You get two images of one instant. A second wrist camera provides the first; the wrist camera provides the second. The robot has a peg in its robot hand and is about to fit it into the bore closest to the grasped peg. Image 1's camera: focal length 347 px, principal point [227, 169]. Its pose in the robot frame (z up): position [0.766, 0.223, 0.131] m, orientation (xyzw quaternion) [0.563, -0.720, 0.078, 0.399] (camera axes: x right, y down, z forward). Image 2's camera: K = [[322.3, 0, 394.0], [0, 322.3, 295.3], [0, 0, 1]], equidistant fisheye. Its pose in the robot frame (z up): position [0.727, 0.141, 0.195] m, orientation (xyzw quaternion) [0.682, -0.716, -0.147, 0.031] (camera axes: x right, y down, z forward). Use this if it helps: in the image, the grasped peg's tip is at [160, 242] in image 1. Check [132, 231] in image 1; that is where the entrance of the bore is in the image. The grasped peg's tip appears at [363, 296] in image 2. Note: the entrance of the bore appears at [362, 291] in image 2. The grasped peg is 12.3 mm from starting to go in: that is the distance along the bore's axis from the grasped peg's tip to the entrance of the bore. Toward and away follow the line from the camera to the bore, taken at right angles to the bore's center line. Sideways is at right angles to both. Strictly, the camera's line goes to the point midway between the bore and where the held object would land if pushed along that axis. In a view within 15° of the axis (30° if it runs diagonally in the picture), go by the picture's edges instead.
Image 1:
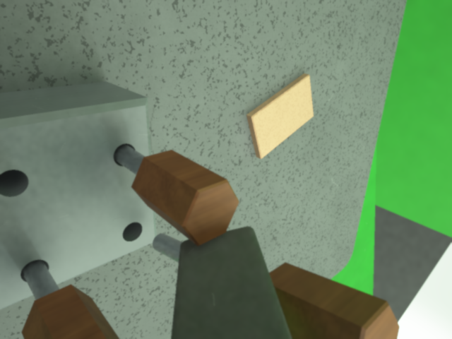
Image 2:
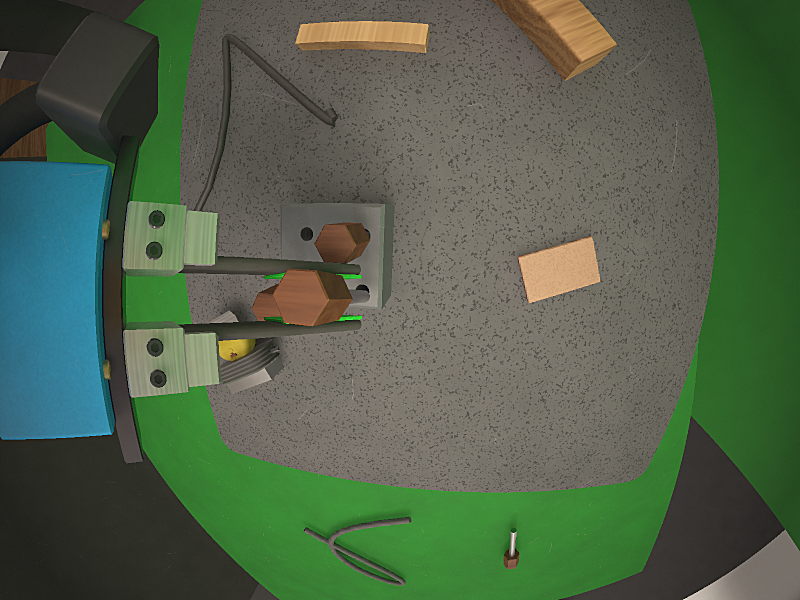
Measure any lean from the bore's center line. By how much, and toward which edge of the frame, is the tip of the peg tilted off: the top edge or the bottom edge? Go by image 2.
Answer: 15° toward the bottom edge

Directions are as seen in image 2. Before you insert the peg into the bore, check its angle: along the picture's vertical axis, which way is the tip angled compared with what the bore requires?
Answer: Down

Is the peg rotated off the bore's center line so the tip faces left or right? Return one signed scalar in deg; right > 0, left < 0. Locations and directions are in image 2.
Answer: -1

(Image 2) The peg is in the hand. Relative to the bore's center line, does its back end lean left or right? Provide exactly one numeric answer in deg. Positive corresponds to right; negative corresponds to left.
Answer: 1

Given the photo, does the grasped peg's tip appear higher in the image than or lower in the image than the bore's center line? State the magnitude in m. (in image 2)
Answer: higher, 0.0006 m
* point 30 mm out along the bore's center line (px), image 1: [180, 277]
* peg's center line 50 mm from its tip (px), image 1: [270, 297]
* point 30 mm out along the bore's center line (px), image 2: [345, 307]
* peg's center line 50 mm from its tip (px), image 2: [330, 296]
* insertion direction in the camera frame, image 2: [0.16, -0.25, 0.95]
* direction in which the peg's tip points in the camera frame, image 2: [0.14, 0.00, 0.99]
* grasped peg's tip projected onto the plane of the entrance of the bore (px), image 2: [369, 290]
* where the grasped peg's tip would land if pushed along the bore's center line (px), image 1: [142, 226]

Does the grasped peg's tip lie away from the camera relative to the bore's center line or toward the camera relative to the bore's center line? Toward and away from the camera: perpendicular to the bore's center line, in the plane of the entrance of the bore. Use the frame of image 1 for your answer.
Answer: away
